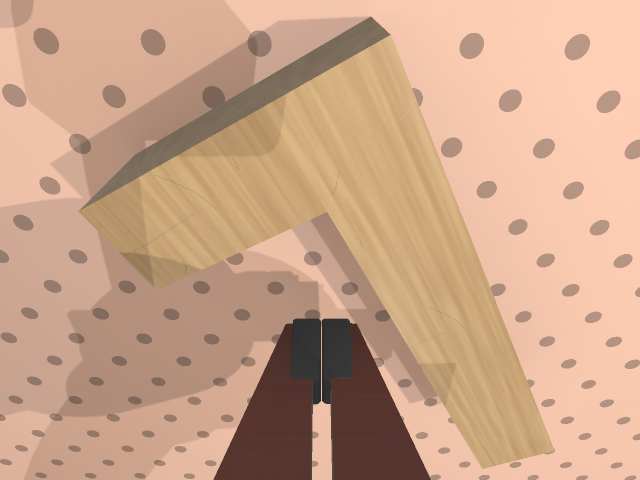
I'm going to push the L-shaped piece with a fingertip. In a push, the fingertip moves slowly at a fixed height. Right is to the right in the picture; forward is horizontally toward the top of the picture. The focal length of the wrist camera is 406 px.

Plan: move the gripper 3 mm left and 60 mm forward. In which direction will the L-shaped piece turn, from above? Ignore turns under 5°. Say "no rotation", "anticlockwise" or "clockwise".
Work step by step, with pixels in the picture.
The push goes from [321, 330] to [302, 88].
In the picture, it goes mostly up.
The center of mass is at [391, 267]. Projected to the push's height, it's at [396, 288].
The push's line passes left of the center of mass.
Pushing up, left of the center of mass, turns it clockwise.
Answer: clockwise
